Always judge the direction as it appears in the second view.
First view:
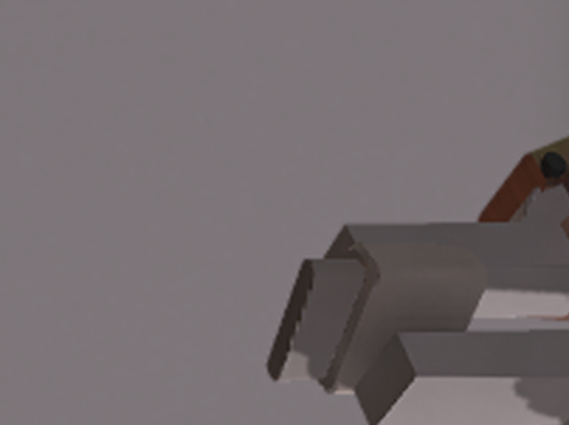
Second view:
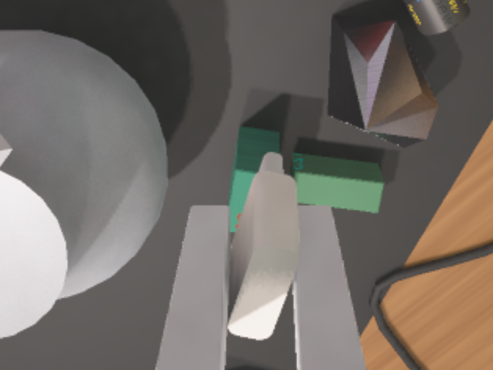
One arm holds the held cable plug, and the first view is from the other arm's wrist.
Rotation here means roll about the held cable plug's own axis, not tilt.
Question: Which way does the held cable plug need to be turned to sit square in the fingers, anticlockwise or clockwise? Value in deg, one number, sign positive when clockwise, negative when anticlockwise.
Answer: -15
